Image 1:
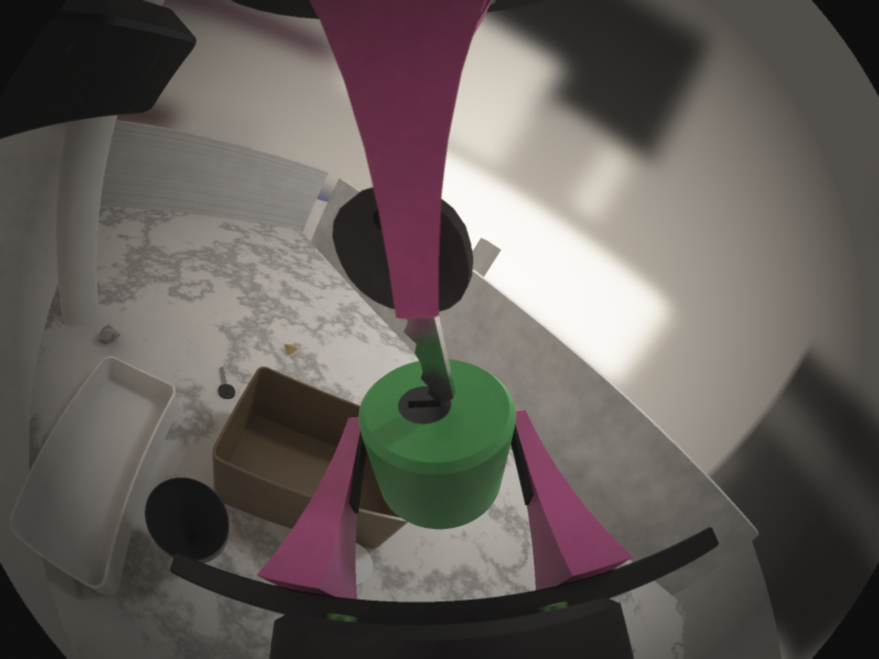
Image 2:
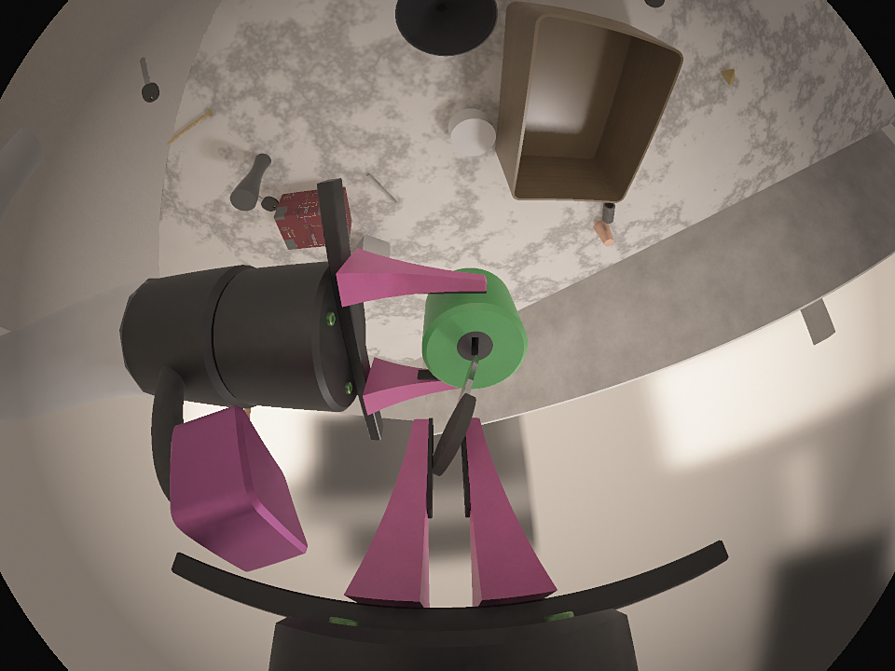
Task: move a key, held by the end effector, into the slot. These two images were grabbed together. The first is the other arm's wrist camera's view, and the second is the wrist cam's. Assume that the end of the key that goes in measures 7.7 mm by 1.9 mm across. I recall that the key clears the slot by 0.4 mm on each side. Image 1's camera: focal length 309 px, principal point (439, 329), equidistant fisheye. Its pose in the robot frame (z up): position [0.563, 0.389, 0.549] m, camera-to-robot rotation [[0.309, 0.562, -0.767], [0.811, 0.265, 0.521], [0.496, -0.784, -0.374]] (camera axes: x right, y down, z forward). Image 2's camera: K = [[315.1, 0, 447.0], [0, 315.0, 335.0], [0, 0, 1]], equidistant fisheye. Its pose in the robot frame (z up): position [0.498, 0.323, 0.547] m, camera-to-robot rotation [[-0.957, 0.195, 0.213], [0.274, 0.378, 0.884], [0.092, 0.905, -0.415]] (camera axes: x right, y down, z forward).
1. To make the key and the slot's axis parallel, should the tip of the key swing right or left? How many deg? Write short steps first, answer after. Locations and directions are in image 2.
Tip at (476, 357)
50 mm back along its center line: (445, 453)
If it were straight, that would be at (491, 472)
The difference has a component of 41.8 px left
At about 3.89 px/mm, that's 41.8 / 3.89 = 10.7 mm
Its tail end leans asin(10.7 / 50) = 12° that way, so its tip points right
So: left, 12 degrees
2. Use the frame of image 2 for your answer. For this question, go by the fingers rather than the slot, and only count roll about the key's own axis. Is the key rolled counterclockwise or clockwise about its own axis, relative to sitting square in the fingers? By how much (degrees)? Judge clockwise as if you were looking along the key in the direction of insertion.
clockwise, 23 degrees
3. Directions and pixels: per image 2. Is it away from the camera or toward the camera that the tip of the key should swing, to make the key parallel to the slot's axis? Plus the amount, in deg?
toward, 10 degrees
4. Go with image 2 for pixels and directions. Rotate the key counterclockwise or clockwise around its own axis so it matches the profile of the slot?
counterclockwise
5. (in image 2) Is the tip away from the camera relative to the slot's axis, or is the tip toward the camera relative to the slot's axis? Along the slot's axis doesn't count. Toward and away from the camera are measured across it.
away
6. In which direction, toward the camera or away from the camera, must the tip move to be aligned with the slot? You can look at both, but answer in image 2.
toward
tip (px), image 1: (441, 398)
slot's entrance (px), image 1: (424, 404)
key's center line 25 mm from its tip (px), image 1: (421, 331)
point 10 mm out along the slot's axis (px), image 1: (422, 374)
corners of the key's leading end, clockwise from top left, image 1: (438, 394), (446, 396), (444, 402), (436, 400)
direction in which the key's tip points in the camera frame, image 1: [0.16, 0.69, 0.71]
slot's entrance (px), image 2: (474, 346)
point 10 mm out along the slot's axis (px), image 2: (477, 363)
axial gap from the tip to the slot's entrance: 1.2 mm
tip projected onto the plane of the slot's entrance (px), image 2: (475, 355)
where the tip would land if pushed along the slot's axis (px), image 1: (441, 402)
